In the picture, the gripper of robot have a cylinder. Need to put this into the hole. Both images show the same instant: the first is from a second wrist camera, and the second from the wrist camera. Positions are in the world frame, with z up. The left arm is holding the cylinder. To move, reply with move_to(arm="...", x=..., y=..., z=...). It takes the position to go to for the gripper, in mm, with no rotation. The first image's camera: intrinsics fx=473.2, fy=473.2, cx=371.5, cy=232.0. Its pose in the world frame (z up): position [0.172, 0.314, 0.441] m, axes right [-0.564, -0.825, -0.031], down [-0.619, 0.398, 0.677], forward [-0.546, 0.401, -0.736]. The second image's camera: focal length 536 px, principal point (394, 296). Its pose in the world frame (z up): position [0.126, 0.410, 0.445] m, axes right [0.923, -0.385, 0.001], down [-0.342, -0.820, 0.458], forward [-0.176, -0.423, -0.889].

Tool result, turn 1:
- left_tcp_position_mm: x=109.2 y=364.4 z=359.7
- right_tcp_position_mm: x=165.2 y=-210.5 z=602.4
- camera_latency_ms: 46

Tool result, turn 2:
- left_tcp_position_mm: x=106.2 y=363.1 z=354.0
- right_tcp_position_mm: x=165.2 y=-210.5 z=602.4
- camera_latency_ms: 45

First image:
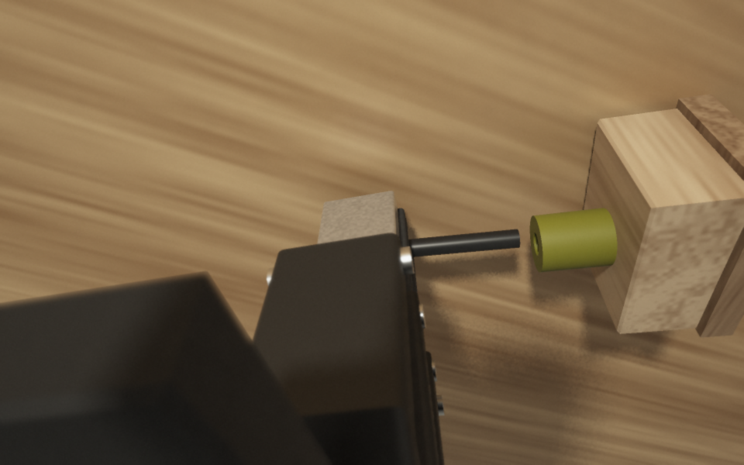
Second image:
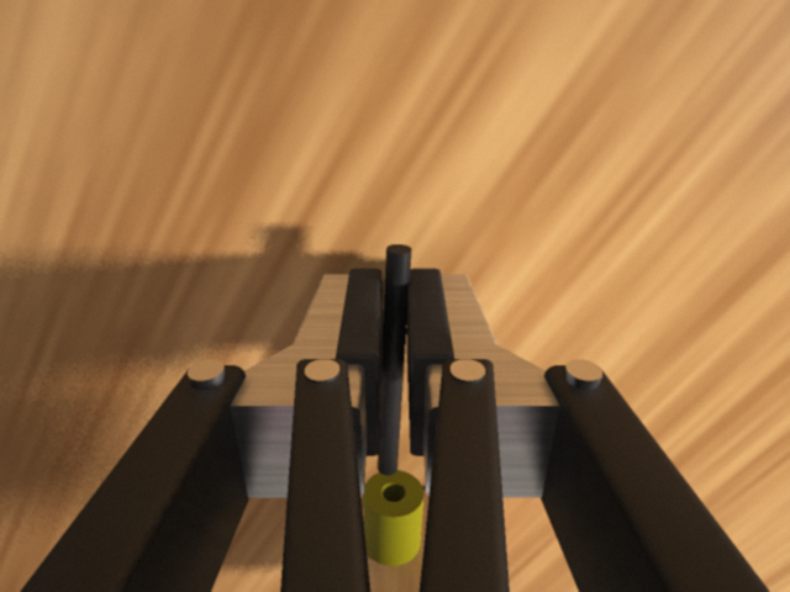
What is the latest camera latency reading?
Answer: 45 ms

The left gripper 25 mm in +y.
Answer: move_to(arm="left", x=106.2, y=388.1, z=354.0)
